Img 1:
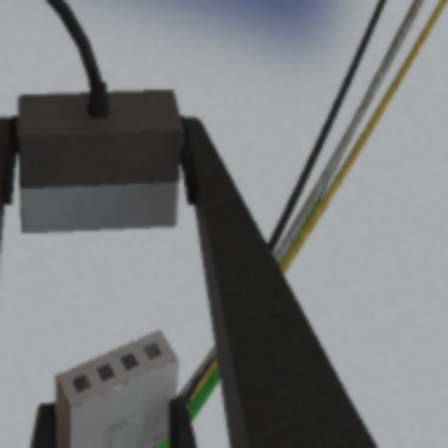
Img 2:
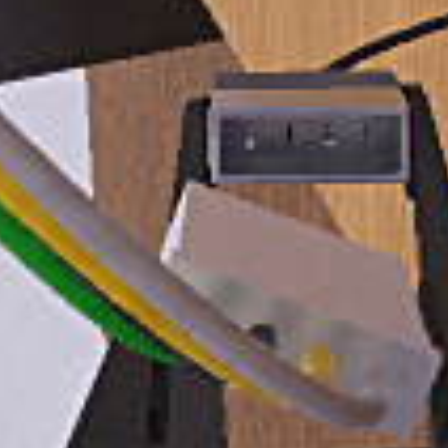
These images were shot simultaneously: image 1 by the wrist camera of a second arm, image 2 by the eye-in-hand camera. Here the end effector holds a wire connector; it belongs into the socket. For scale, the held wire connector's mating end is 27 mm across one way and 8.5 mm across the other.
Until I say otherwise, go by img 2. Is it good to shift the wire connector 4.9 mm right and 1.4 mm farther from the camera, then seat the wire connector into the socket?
Not yet. Twist the wire connector 21.7° counterclockwise, as seen from its tail end. Then make that move, and guide it straight in.
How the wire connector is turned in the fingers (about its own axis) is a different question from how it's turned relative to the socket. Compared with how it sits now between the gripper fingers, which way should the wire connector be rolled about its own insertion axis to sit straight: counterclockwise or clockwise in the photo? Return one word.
counterclockwise
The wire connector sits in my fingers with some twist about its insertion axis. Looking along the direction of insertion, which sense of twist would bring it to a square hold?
Counterclockwise
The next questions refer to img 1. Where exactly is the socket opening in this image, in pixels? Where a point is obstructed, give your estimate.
[97, 208]
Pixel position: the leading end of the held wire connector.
[117, 366]
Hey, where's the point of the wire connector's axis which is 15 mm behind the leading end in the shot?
[116, 410]
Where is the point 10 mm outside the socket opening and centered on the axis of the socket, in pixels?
[97, 245]
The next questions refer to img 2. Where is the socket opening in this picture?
[310, 145]
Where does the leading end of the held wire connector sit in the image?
[284, 253]
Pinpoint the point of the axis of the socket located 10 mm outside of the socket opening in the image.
[313, 165]
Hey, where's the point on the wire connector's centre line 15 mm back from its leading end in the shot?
[287, 303]
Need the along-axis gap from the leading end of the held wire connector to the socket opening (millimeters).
48.4
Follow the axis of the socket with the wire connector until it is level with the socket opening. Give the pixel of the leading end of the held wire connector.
[277, 140]
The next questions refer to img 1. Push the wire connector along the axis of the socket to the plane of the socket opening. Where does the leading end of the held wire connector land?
[121, 203]
